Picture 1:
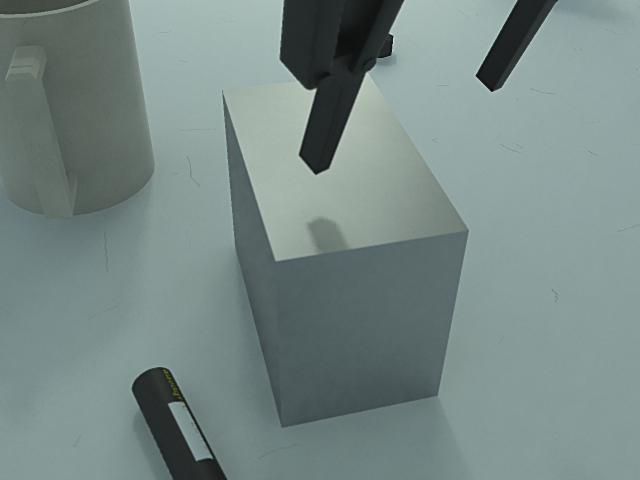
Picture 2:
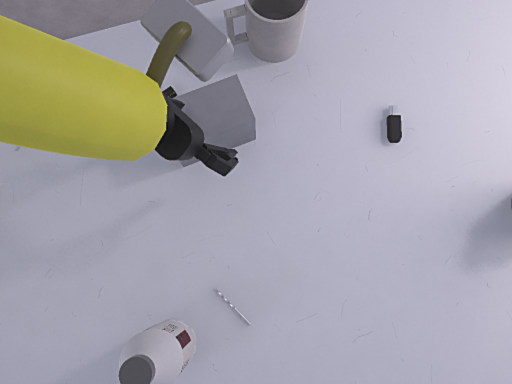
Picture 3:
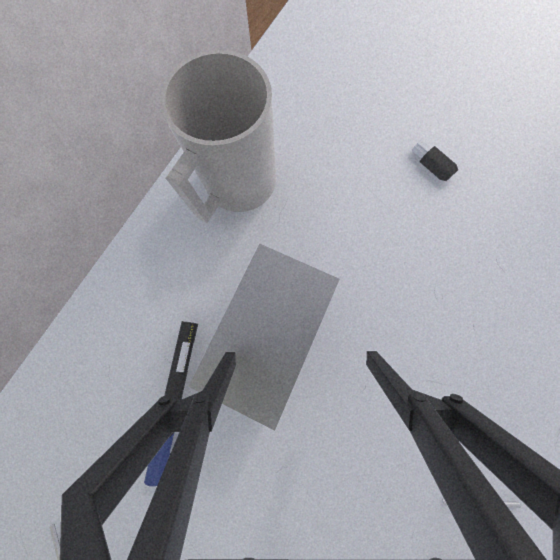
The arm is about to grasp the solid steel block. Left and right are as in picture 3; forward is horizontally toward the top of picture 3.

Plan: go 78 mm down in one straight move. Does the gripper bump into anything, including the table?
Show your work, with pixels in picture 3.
Path of the gripper's tip: [300, 358] to [295, 347]
Height above the table: 97 mm to 19 mm
After 12 mm, a finger hits the solid steel block at [230, 363].
Answer: Yes.
